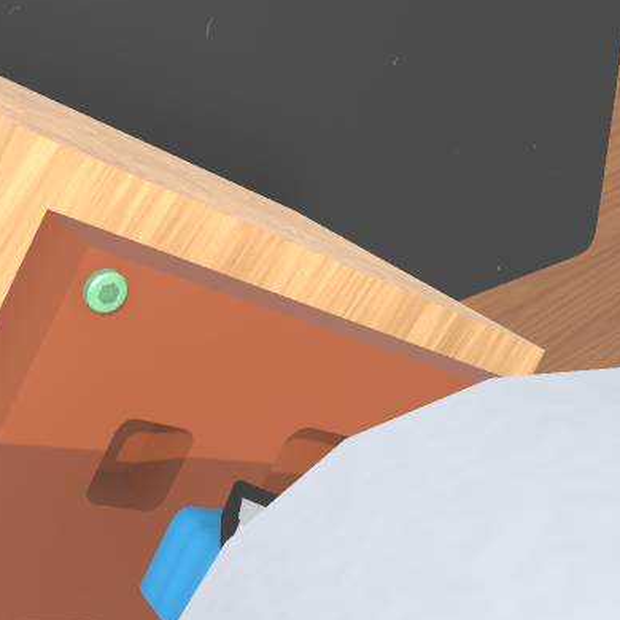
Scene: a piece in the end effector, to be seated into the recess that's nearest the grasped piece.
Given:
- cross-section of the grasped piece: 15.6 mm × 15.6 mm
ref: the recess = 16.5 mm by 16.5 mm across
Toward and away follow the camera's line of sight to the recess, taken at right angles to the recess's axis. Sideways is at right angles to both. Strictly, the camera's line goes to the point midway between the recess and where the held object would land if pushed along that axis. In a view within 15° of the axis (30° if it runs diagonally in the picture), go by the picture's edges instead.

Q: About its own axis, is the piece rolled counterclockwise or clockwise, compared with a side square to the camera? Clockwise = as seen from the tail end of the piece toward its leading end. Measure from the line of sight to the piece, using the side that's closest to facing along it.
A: counterclockwise

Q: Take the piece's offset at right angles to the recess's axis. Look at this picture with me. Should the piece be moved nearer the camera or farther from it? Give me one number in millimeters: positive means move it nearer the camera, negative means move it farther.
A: +3 mm

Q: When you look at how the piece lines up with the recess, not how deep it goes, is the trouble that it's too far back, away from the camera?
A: Yes

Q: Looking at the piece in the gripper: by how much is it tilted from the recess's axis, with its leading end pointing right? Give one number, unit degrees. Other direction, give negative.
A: -2.2

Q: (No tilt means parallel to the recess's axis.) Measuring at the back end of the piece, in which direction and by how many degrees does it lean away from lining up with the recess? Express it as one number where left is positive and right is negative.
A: -2.2°

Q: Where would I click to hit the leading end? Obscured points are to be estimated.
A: [192, 550]

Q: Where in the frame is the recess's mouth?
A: [141, 466]

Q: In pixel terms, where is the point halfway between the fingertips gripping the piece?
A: [230, 584]

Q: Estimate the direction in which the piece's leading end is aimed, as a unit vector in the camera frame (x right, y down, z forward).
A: [-0.55, -0.32, 0.77]

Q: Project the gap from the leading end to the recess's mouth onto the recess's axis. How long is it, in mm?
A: 18 mm

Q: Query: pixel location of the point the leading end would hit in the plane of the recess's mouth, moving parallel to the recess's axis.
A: [141, 484]

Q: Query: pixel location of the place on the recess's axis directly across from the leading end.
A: [193, 531]
